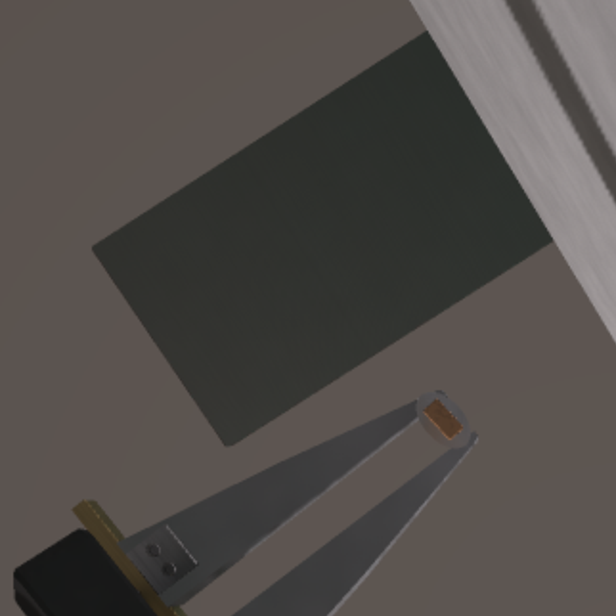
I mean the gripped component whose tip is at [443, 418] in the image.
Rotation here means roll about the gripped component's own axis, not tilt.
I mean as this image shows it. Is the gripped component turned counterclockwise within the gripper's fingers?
Yes
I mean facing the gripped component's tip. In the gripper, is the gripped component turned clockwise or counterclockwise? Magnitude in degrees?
6° counterclockwise
